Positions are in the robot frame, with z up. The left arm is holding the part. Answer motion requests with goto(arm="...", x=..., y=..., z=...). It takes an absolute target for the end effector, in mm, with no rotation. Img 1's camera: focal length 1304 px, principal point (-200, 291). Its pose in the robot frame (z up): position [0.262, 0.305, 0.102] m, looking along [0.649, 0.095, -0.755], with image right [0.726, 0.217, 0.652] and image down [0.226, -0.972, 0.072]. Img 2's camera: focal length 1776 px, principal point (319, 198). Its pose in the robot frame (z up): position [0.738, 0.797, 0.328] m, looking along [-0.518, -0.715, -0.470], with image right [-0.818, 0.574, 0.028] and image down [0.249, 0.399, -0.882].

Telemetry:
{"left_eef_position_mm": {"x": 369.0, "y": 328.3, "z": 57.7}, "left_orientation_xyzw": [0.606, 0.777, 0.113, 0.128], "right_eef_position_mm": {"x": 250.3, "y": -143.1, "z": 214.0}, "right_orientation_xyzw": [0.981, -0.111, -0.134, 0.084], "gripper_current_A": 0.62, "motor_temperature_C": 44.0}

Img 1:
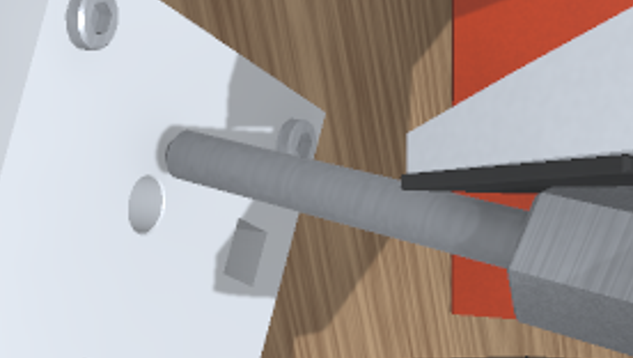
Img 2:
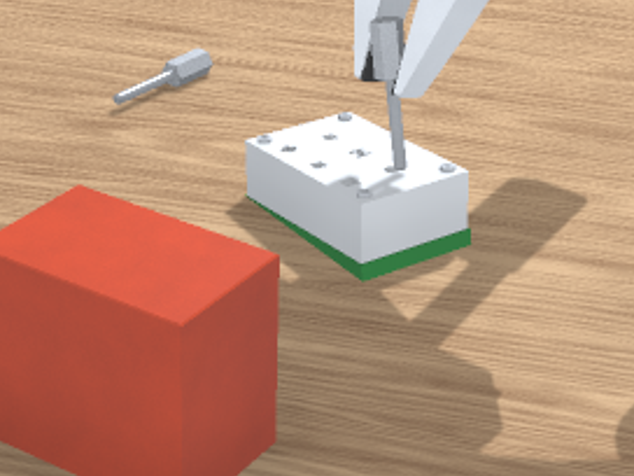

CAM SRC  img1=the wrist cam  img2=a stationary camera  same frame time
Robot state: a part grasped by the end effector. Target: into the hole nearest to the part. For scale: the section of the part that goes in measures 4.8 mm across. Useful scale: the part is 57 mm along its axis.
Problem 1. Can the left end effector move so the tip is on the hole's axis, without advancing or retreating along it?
goto(arm="left", x=369.1, y=322.8, z=57.2)
